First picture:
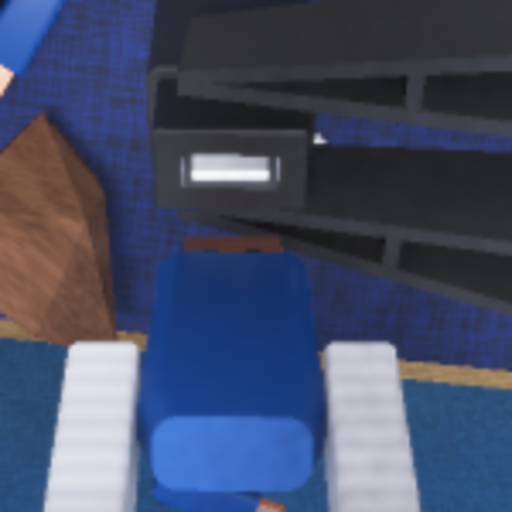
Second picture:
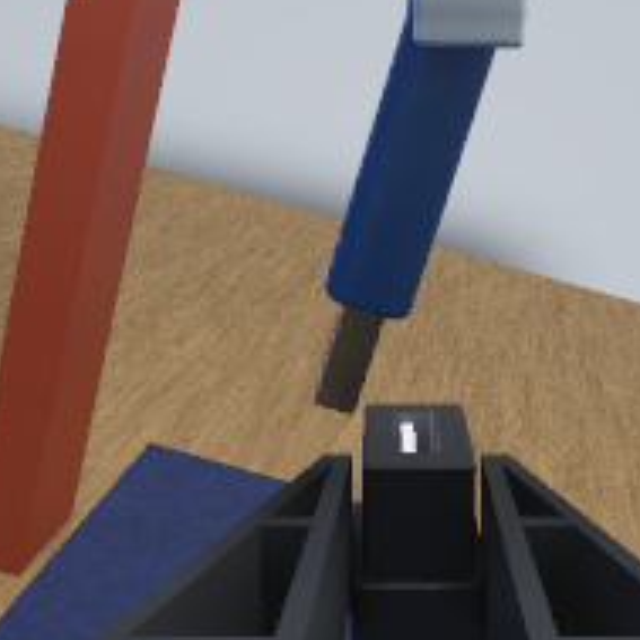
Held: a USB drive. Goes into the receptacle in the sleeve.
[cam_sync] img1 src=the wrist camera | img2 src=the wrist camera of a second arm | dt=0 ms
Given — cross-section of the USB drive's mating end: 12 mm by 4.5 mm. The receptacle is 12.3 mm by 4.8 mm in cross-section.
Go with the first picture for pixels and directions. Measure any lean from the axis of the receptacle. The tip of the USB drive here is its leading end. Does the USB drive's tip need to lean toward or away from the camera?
It needs to lean toward the camera.
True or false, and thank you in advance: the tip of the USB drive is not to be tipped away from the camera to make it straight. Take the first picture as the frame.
True
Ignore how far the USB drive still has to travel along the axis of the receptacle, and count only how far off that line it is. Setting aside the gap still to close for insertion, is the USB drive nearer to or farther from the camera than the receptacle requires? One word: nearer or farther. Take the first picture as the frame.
farther
